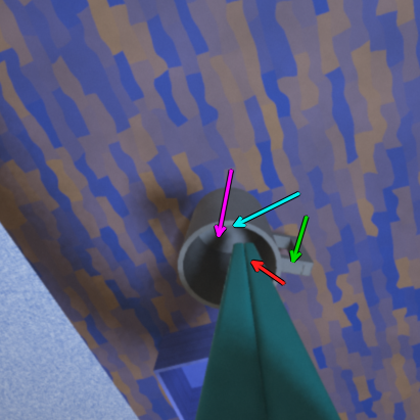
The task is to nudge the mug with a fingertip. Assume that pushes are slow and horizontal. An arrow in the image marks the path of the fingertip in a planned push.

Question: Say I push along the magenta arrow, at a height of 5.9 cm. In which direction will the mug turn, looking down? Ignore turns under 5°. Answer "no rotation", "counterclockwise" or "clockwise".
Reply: counterclockwise

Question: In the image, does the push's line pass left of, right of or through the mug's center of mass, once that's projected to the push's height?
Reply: Left of it

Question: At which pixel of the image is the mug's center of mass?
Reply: (236, 238)

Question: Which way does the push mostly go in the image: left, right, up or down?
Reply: down

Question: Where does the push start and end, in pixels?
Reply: From (231, 170) to (218, 235)
